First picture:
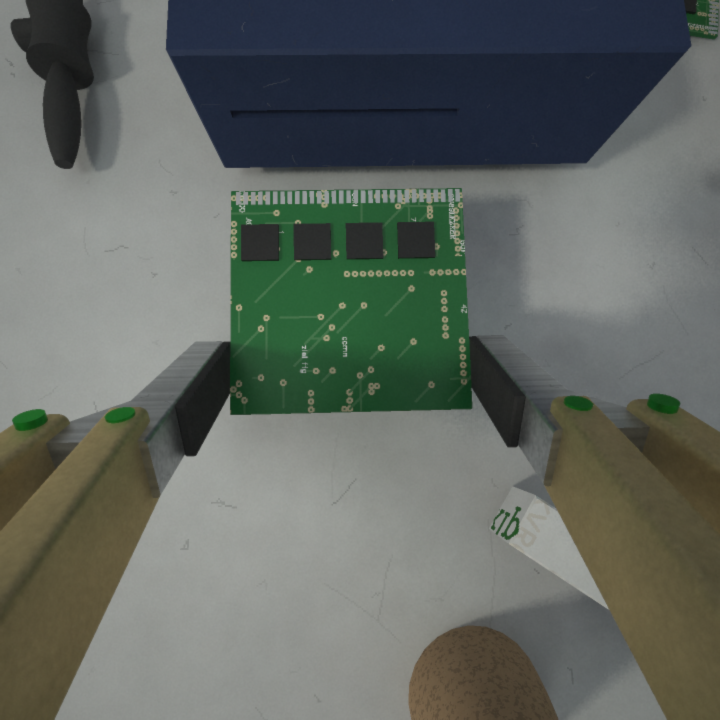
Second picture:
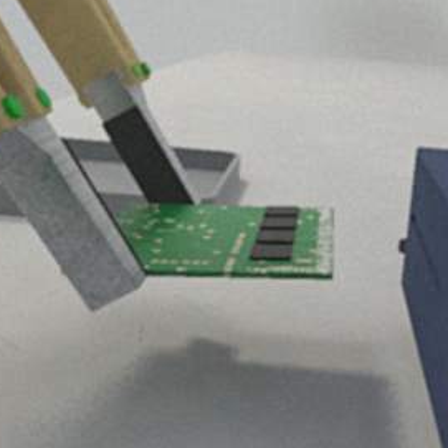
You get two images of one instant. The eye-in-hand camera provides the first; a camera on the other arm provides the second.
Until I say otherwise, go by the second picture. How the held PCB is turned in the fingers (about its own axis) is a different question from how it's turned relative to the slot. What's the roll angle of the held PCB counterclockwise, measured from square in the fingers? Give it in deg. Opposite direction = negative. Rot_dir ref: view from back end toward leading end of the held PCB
0
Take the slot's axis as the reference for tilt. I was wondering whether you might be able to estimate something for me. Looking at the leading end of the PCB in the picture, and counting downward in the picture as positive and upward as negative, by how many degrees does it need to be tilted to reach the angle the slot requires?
+4°
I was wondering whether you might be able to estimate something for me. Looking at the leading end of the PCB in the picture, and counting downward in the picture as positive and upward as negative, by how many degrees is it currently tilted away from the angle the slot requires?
-4°
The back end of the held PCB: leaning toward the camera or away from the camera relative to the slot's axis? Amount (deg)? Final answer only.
1° away
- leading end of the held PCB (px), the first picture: (347, 190)
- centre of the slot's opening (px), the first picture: (345, 113)
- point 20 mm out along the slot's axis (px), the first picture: (347, 178)
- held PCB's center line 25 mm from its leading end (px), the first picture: (349, 279)
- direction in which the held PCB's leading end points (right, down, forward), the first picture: [-0.02, -1.00, 0.09]
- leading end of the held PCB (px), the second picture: (333, 238)
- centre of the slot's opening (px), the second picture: (423, 246)
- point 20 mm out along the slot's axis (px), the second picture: (347, 239)
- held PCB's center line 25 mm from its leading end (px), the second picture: (237, 236)
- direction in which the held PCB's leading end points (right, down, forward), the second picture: [1.00, 0.02, 0.02]
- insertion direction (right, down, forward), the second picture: [1.00, 0.08, 0.04]
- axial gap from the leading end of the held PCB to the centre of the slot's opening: 24 mm
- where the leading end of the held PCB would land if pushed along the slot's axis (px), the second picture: (423, 246)
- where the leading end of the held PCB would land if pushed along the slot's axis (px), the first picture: (345, 113)
